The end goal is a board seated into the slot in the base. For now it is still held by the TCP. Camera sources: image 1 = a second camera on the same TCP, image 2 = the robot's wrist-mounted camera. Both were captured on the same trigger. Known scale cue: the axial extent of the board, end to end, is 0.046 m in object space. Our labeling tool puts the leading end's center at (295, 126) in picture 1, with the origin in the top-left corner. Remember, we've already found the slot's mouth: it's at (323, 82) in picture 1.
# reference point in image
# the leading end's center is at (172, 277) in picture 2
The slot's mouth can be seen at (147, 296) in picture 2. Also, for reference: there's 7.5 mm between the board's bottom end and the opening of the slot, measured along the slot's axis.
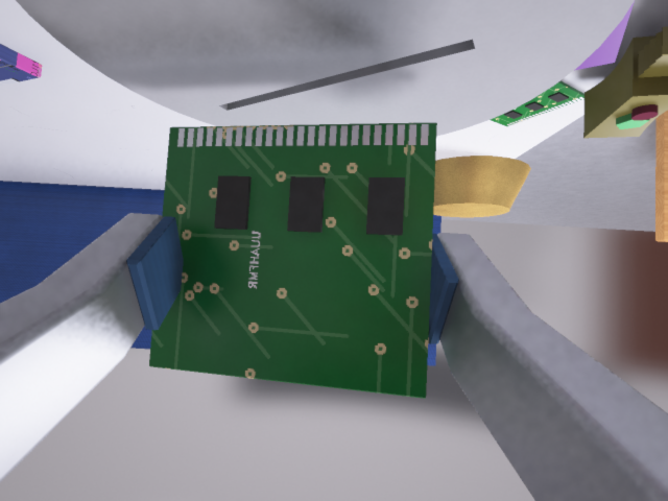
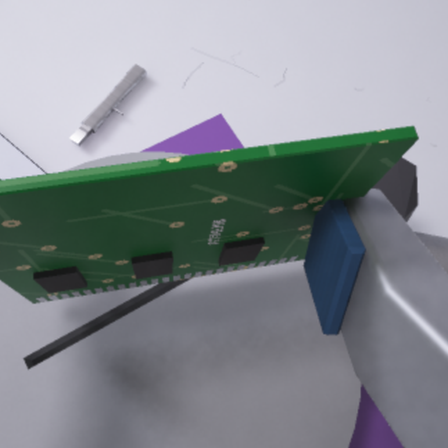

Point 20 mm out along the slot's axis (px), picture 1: (316, 191)
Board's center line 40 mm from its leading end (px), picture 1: (281, 344)
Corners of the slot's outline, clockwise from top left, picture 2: (23, 358), (252, 231), (258, 241), (28, 369)
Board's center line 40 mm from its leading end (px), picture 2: (174, 189)
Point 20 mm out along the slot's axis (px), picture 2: (142, 271)
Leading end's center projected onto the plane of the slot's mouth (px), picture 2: (172, 286)
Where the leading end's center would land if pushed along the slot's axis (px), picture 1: (298, 86)

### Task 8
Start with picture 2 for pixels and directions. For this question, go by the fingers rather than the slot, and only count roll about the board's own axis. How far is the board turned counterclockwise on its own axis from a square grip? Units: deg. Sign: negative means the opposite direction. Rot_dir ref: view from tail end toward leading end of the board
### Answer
+12.6

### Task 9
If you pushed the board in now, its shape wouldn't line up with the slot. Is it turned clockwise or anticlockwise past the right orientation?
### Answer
It's turned clockwise past it.

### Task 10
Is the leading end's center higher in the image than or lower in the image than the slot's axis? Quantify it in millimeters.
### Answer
Higher, 2.1 mm

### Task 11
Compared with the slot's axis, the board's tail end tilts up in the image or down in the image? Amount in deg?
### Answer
0.0°

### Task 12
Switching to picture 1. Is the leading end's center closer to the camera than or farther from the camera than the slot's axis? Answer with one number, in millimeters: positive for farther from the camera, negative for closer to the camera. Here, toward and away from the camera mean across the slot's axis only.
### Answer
+2.6

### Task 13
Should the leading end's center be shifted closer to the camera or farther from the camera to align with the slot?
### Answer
Closer
